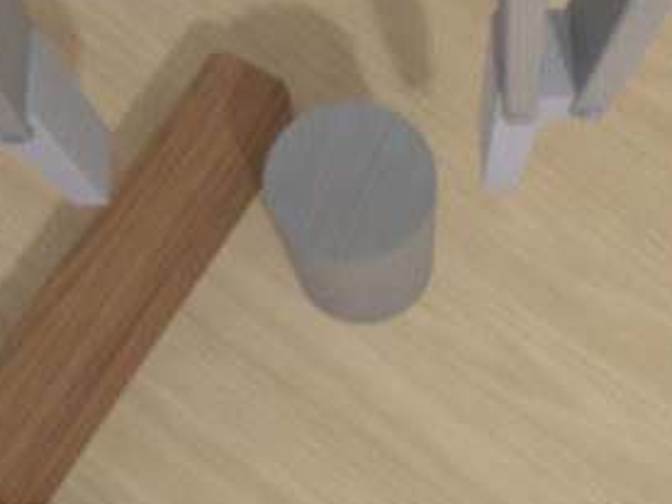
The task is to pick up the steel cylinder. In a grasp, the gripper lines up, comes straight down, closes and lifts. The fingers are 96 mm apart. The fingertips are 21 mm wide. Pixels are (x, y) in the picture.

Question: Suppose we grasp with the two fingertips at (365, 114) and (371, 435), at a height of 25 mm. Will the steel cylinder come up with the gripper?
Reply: Yes.
